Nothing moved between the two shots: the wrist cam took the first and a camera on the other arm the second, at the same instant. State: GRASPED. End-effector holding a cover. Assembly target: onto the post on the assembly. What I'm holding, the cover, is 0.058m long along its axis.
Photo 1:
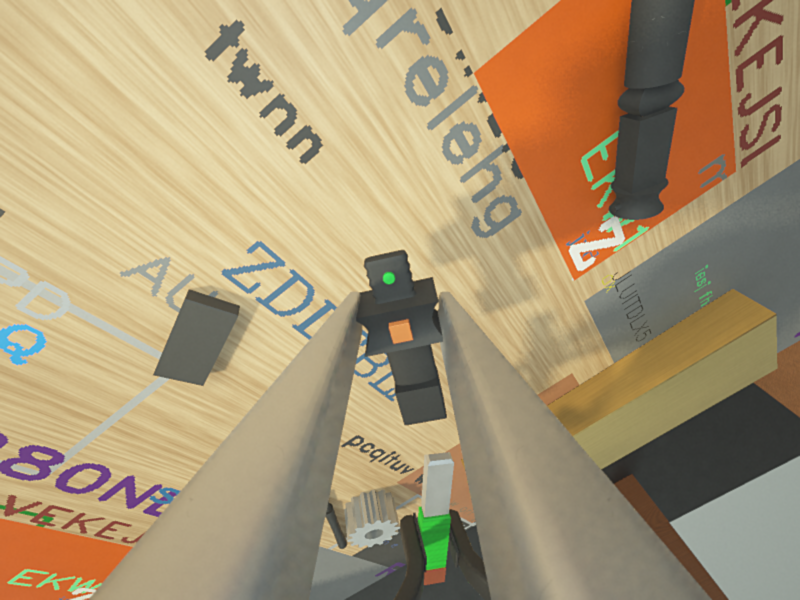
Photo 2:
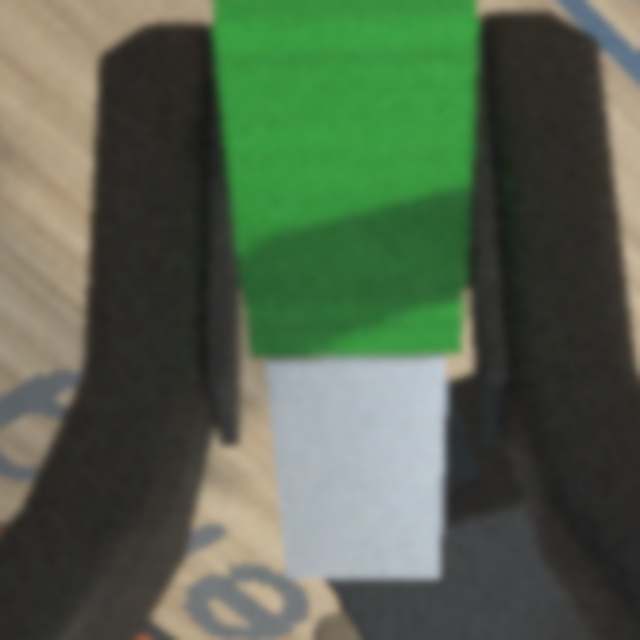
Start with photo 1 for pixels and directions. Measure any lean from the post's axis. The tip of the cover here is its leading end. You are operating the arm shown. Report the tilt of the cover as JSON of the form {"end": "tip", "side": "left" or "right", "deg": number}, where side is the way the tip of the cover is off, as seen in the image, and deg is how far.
{"end": "tip", "side": "right", "deg": 14}
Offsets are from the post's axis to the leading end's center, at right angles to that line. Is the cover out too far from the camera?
Yes
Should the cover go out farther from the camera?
No
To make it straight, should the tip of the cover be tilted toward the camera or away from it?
The tip should be tilted 5° toward the camera.
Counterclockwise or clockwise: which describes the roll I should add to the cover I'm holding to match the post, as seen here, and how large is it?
Counterclockwise, 10°.
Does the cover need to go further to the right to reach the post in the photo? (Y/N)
Y
